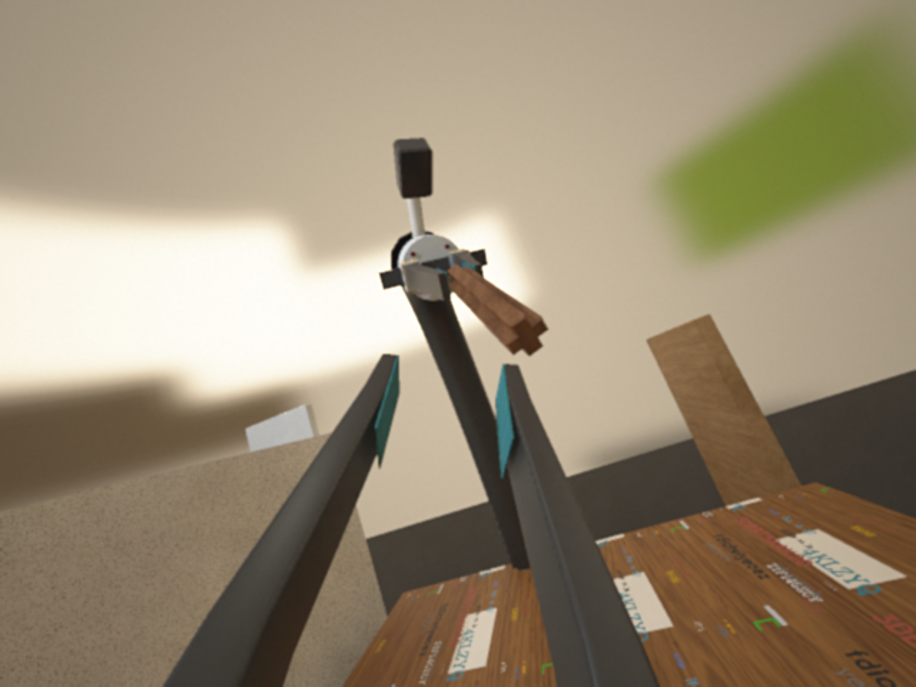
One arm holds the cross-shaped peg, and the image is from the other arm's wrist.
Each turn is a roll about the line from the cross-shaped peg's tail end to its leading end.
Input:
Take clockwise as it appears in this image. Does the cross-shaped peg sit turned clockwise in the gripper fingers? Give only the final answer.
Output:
no
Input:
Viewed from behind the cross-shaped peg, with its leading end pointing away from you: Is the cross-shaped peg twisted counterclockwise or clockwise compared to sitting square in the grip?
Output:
clockwise
